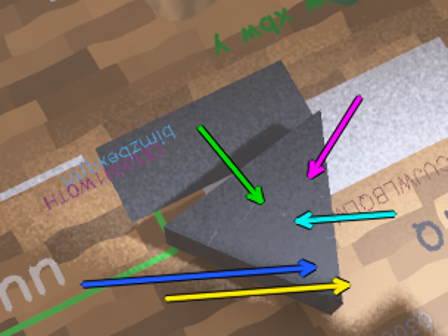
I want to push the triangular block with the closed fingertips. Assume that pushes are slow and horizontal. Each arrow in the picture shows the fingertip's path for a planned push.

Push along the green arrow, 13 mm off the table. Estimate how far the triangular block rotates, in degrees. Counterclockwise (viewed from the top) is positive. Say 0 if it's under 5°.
0
